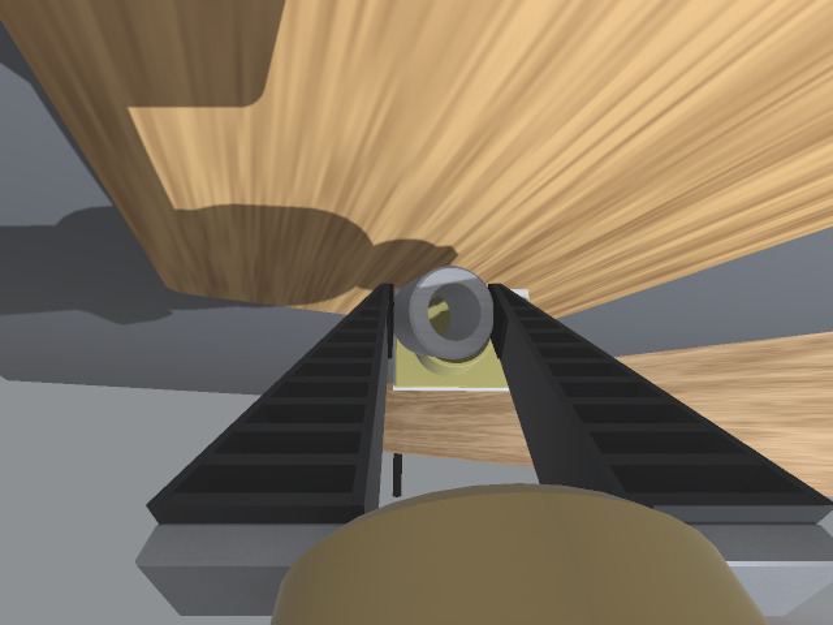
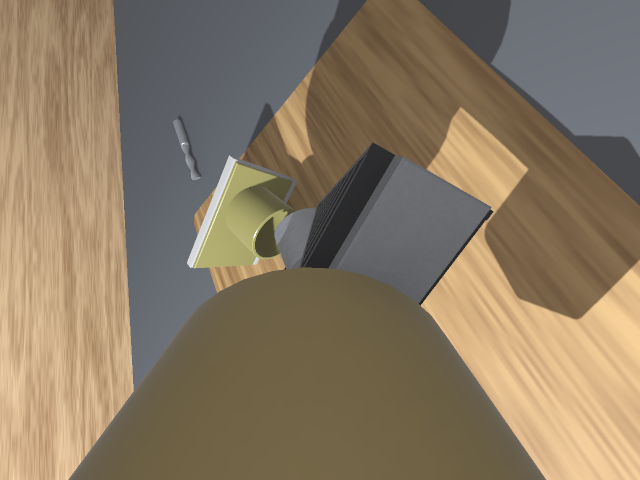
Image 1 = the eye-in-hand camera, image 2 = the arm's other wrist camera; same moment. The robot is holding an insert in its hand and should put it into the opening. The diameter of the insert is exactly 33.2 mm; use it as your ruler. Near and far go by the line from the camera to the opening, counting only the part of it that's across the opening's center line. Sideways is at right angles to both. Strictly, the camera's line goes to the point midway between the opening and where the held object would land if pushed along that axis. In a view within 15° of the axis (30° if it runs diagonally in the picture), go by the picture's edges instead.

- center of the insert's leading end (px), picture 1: [428, 316]
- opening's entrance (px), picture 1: [454, 326]
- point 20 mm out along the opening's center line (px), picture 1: [461, 313]
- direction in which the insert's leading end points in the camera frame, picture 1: [-0.30, 0.08, 0.95]
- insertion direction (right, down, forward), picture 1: [0.00, 0.31, 0.95]
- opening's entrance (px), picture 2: [278, 235]
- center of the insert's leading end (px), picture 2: [302, 229]
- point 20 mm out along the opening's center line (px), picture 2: [298, 253]
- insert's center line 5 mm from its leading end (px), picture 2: [304, 235]
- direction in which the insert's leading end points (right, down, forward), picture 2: [-0.35, -0.75, 0.56]
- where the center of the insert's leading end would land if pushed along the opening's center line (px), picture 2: [287, 217]
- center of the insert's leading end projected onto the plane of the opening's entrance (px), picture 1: [426, 325]
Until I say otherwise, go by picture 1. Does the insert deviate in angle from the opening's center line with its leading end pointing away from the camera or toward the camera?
away
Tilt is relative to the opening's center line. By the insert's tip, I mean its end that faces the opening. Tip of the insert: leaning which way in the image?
Left
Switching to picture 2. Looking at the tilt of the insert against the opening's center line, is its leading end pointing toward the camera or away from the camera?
away
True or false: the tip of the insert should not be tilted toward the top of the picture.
True
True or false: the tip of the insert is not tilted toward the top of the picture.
False
